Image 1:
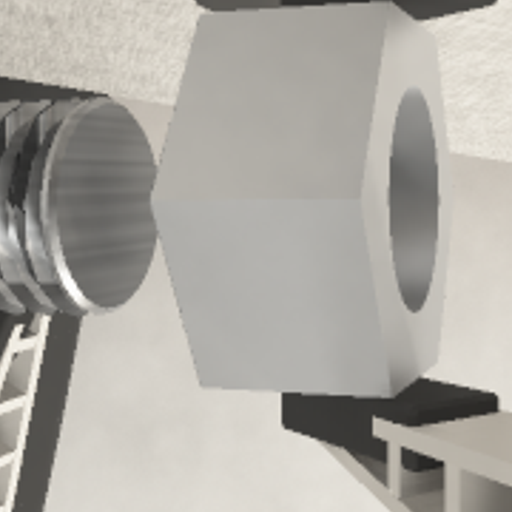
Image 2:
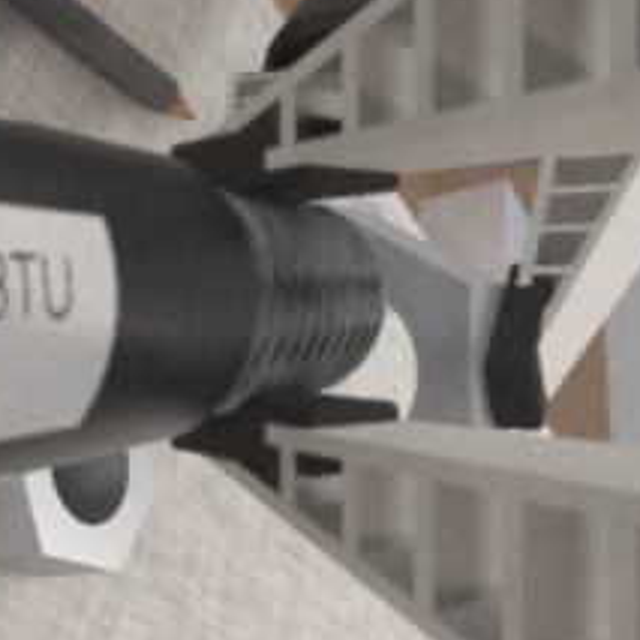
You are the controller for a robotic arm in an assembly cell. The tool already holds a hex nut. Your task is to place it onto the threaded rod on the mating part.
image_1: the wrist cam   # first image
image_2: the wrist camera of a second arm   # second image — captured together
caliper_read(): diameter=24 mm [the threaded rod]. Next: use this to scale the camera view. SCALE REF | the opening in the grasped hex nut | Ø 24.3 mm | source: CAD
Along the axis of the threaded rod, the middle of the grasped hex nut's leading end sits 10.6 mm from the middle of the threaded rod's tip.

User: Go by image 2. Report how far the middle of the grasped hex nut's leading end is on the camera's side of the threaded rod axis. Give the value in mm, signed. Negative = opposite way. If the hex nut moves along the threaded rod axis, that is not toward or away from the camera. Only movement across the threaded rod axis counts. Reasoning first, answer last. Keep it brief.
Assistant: Image 2: leading end at (327, 371), threaded rod at (298, 297)
Image 1: leading end at (239, 199), threaded rod at (113, 205)
Let g be the gap along the axis, d the offset away from image 2's camera, and s the offset downward in image 2
s ≈ 9.6 mm
In image 2 it looks 3.7 mm out along the axis: 0.39 g - 0.92 d + 0.09 s = 3.7
In image 1 it looks 14.0 mm out along the axis: 0.87 g + 0.03 d + 0.49 s = 14.0
Solving: g = 10.6 mm, d = 1.4 mm
Final answer: -1.4
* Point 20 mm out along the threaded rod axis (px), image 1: (289, 205)
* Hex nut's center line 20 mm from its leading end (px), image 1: (412, 199)
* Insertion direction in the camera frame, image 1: [-0.96, 0.01, 0.29]
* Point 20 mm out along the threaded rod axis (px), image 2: (354, 297)
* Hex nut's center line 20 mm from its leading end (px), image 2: (376, 362)
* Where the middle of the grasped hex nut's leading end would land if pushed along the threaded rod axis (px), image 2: (295, 376)
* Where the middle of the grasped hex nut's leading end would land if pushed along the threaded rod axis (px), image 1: (155, 200)
